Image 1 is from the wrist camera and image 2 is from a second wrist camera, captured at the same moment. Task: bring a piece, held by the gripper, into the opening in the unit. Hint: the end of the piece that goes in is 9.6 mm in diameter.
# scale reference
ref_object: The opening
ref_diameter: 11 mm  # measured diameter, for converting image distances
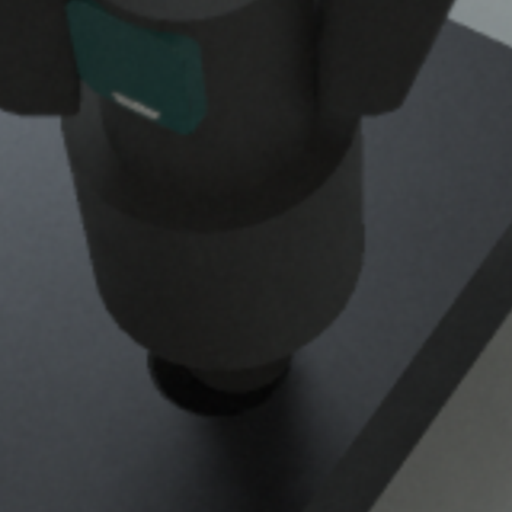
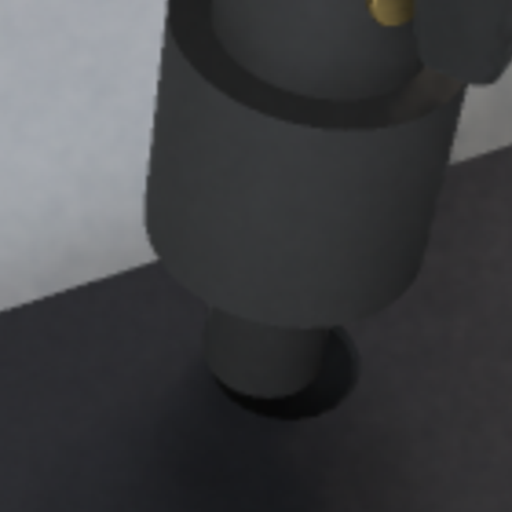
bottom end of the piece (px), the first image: (238, 344)
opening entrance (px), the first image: (218, 357)
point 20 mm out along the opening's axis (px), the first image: (210, 199)
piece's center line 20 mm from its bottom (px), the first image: (222, 203)
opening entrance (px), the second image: (285, 361)
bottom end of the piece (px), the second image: (261, 355)
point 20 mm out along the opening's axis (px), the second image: (301, 176)
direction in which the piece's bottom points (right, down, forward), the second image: [-0.15, 0.55, 0.82]
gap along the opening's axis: 0.6 mm
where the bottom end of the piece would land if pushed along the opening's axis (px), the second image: (261, 359)
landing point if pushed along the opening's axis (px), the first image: (239, 348)

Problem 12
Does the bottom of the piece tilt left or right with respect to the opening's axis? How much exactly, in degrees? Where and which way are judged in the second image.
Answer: 4° left

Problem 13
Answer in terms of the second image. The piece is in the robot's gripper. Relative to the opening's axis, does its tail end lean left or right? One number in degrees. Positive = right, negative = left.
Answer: 4

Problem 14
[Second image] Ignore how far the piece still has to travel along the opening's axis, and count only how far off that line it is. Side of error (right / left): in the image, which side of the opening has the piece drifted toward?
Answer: Left

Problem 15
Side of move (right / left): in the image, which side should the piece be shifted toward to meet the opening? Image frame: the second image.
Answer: Right

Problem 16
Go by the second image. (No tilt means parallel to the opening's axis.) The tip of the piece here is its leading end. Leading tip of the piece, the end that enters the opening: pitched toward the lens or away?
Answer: Toward the lens

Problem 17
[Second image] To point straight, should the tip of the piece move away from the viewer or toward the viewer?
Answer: away
